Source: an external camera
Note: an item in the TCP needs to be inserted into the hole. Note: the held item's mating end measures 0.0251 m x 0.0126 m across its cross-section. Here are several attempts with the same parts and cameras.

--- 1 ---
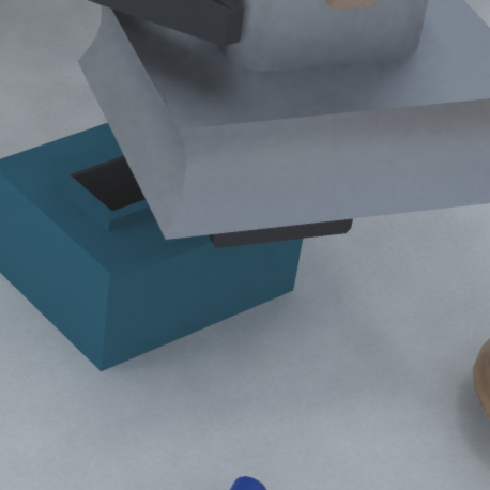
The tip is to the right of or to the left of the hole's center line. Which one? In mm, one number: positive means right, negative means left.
22.8

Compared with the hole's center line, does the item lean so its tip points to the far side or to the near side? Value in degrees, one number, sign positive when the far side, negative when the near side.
0
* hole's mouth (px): x=147, y=172
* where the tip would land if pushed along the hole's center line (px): x=265, y=240

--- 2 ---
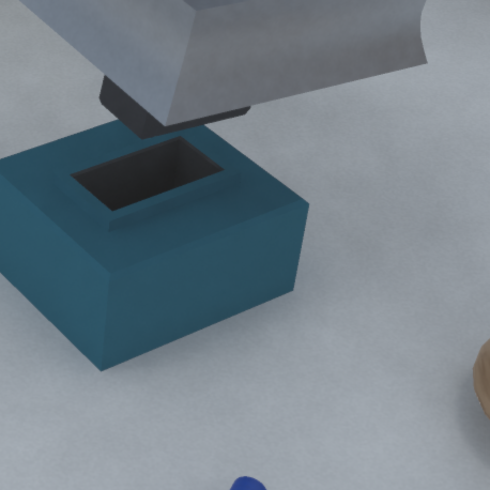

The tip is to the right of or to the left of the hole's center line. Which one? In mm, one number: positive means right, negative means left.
3.5

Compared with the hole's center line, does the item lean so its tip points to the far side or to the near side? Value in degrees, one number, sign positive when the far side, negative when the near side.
-1
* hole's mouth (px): x=147, y=172
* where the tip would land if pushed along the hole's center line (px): x=164, y=186

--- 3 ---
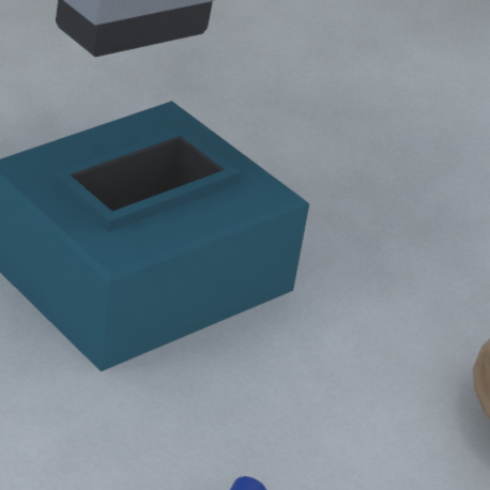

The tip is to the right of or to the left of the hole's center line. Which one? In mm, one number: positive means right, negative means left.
-5.5

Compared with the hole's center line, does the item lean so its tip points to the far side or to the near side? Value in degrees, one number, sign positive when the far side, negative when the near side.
-2
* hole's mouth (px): x=147, y=172
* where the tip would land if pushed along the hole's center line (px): x=120, y=146

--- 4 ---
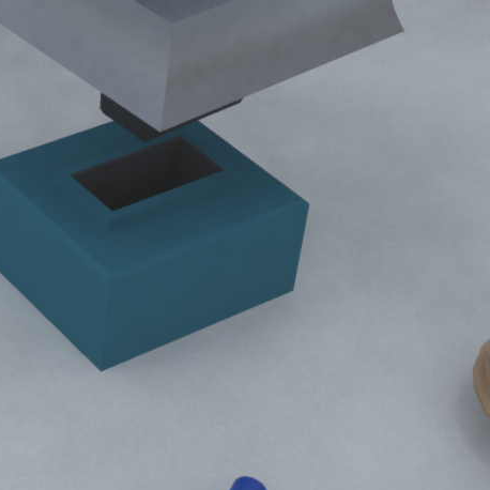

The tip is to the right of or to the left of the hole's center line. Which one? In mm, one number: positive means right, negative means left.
3.3

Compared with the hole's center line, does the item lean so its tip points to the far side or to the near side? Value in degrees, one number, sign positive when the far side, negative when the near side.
0
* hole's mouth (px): x=147, y=172
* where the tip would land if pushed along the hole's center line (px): x=167, y=147

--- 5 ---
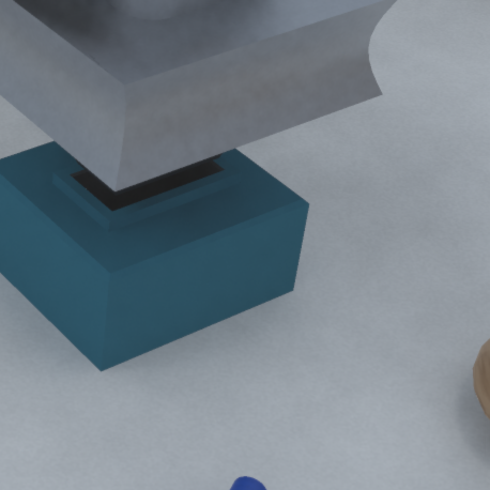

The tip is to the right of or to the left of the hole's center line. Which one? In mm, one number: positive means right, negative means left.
0.0

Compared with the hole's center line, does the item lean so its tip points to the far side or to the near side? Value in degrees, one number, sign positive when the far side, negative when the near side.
0
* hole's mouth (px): x=147, y=172
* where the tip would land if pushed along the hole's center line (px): x=147, y=172

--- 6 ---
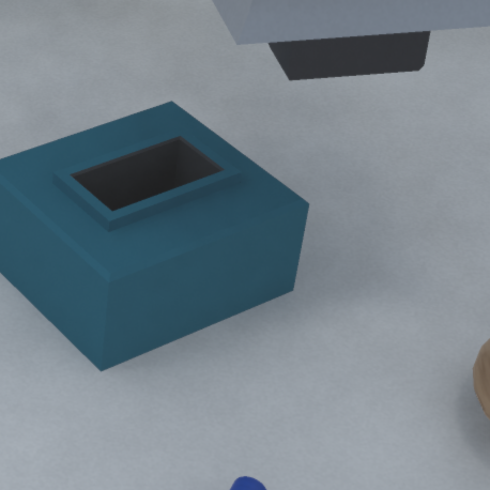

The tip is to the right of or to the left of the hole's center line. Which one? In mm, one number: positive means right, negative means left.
32.4

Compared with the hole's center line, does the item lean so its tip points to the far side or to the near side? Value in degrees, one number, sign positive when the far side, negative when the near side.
-1
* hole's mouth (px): x=147, y=172
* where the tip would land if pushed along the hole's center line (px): x=324, y=161

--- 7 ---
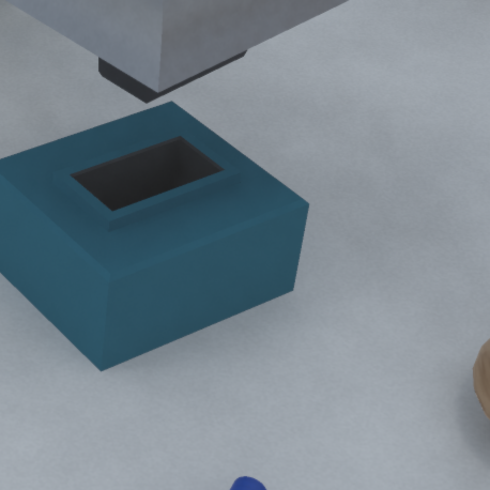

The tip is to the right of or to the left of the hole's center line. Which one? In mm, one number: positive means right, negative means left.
2.6

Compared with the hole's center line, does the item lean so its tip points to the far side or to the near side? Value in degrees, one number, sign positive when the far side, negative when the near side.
2
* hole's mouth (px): x=147, y=172
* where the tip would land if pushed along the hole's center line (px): x=163, y=157

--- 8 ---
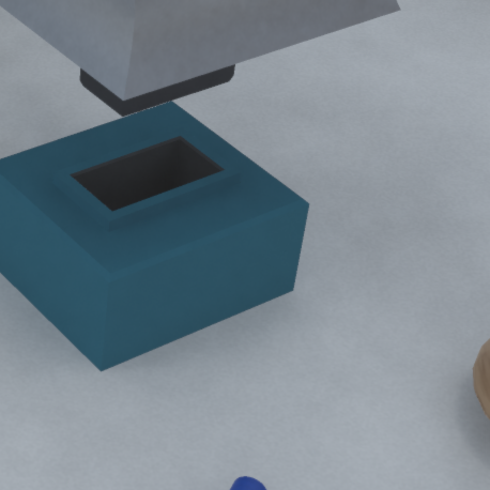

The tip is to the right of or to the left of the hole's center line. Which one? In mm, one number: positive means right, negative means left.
0.0

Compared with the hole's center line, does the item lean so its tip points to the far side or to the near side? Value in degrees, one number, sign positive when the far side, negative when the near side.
0
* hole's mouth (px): x=147, y=172
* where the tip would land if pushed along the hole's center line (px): x=147, y=172
